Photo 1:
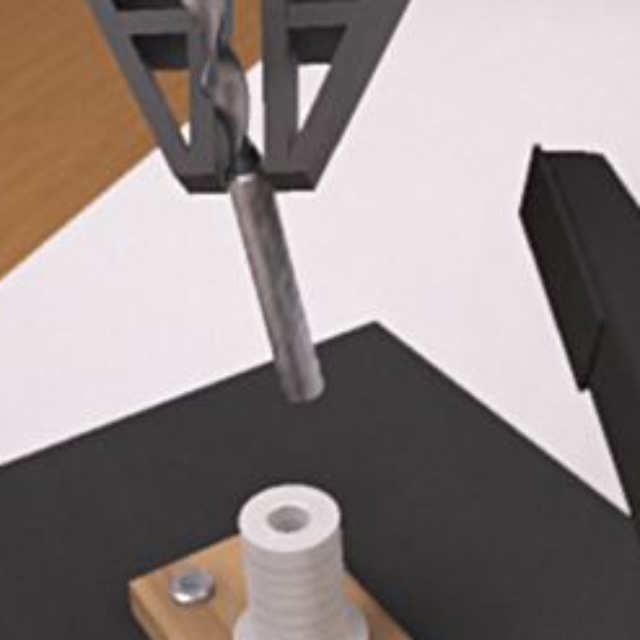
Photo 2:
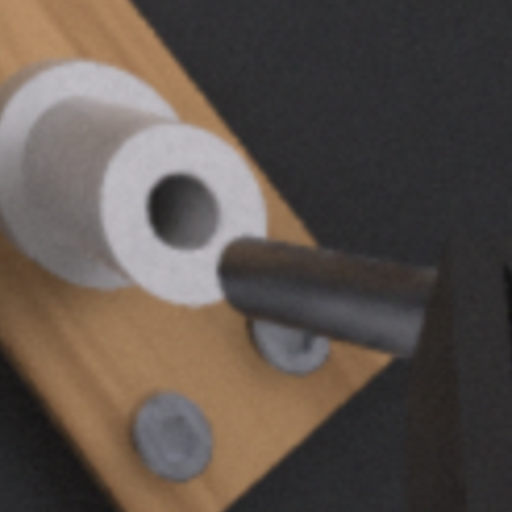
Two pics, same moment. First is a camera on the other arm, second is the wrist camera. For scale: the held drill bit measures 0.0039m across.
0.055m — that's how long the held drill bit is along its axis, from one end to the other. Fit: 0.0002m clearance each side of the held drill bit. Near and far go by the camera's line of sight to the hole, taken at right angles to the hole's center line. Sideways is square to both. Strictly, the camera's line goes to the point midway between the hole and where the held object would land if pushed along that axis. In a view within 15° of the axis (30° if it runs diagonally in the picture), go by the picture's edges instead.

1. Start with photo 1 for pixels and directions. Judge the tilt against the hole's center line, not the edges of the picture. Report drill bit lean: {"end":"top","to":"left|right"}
{"end":"top","to":"left"}

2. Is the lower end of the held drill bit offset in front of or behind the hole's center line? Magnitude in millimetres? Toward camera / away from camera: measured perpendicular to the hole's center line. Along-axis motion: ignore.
0 mm

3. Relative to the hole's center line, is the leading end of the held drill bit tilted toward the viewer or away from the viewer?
away

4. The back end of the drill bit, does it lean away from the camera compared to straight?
No

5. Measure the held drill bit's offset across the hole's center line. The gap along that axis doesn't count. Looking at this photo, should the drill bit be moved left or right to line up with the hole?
It should be moved left.

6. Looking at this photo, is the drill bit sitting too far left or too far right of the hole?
It's sitting too far right.
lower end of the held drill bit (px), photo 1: (303, 391)
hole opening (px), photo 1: (289, 517)
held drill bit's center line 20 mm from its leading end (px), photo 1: (257, 213)
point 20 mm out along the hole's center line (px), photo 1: (272, 343)
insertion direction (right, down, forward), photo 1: [0.09, 0.91, 0.40]
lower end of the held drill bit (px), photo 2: (248, 276)
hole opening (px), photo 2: (183, 213)
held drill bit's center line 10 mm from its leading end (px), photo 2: (363, 301)
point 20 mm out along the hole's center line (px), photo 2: (346, 285)
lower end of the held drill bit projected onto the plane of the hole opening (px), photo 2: (144, 225)
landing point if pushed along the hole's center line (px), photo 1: (314, 513)
